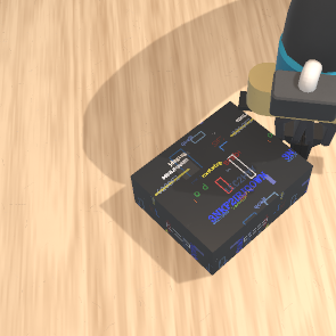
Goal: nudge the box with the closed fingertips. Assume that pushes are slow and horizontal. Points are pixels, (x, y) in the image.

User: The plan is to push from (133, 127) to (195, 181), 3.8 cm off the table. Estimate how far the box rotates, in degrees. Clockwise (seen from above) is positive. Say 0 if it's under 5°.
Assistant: -22
